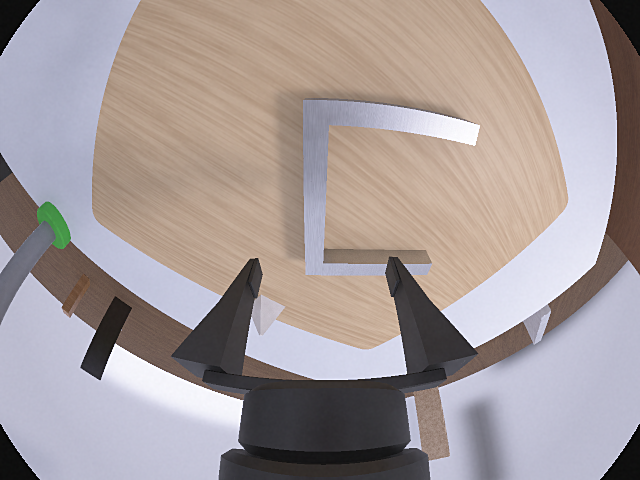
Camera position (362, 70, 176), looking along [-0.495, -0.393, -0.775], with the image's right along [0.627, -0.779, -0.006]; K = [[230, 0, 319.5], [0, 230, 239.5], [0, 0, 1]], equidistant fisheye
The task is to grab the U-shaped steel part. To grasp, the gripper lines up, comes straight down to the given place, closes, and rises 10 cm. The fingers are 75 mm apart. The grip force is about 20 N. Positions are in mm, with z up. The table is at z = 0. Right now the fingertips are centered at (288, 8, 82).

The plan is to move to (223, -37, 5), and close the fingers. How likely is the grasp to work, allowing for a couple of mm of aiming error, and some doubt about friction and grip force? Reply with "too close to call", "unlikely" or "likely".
unlikely

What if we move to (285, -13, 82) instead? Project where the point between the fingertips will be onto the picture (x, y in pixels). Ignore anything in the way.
(346, 283)

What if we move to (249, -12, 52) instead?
(311, 275)

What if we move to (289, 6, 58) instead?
(326, 240)

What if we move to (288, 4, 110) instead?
(331, 308)

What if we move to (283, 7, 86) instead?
(319, 276)

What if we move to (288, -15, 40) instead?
(347, 239)

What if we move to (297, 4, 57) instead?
(337, 233)
